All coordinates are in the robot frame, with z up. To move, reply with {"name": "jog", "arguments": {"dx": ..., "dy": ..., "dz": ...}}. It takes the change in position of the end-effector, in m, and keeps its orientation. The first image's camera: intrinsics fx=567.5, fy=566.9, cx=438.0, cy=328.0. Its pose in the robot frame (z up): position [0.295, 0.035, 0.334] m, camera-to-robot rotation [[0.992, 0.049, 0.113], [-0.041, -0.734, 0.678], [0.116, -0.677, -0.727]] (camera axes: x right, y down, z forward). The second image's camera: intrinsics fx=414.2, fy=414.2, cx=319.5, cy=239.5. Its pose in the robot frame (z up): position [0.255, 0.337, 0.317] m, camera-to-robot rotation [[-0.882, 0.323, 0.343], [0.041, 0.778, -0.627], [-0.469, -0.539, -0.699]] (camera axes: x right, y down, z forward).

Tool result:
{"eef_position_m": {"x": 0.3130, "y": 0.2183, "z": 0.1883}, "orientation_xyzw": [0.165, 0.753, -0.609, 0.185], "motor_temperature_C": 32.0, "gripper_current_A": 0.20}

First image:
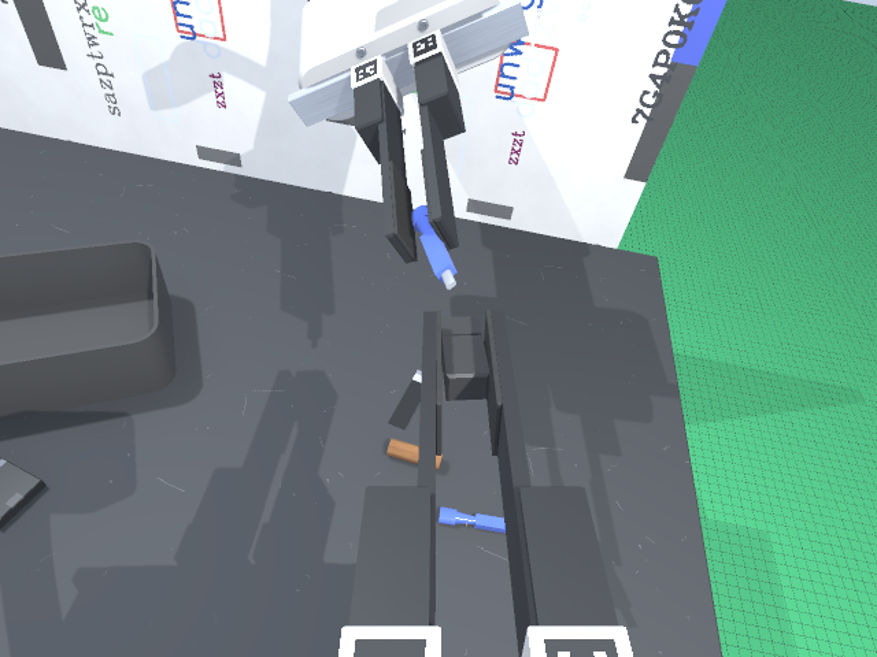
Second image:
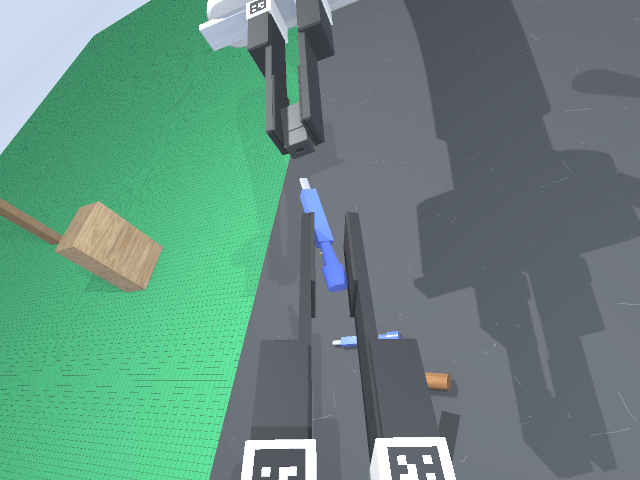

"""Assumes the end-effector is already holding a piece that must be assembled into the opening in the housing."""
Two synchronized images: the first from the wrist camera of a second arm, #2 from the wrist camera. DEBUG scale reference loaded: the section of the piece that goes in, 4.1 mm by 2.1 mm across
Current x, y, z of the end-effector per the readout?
{"x": 0.3130, "y": 0.2183, "z": 0.1883}
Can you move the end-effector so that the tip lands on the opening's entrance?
{"name": "jog", "arguments": {"dx": 0.0012, "dy": -0.0222, "dz": 0.0008}}
